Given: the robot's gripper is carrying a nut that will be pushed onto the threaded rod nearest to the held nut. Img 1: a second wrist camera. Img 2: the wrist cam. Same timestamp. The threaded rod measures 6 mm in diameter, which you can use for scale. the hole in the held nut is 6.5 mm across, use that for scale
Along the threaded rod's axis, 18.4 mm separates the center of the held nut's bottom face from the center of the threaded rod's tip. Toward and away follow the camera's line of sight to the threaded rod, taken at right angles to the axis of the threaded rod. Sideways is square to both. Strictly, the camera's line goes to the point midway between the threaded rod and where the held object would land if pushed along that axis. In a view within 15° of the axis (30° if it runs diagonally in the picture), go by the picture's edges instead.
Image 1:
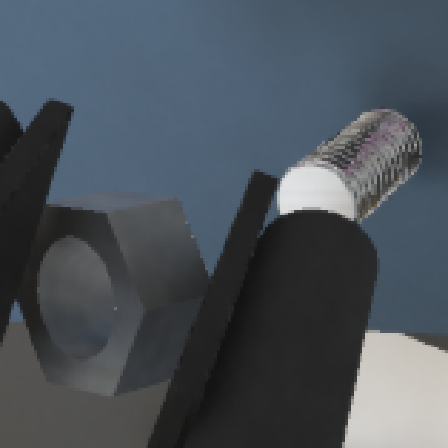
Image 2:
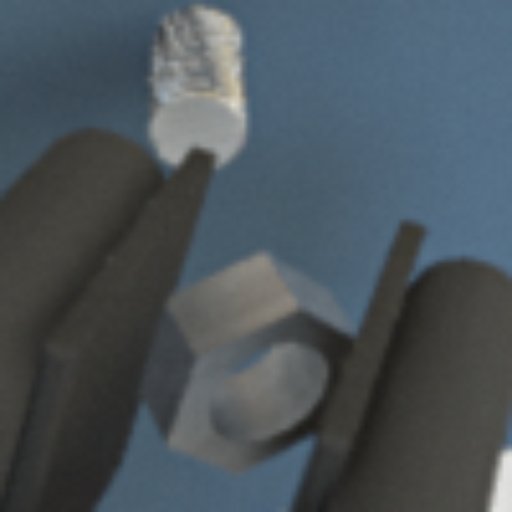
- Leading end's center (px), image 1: (151, 280)
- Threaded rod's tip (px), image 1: (315, 204)
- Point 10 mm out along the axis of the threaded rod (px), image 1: (245, 261)
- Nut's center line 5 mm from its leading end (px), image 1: (76, 298)
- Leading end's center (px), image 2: (232, 332)
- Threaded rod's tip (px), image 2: (198, 133)
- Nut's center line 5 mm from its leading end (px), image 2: (268, 392)
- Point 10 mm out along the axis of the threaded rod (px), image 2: (199, 218)
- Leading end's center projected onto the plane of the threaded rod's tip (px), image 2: (225, 159)
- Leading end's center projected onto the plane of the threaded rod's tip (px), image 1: (295, 171)
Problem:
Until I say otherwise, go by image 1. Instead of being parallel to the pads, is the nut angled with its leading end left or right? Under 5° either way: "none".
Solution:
Right
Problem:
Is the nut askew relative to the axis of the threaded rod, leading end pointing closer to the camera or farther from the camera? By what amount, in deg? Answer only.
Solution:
10° closer
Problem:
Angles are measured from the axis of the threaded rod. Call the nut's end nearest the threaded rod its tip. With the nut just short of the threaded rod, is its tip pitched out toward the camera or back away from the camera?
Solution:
Out toward the camera
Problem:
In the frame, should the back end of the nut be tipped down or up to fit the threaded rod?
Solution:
down
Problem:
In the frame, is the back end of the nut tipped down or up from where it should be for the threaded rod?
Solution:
up
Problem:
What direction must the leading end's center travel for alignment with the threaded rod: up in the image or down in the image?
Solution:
Down
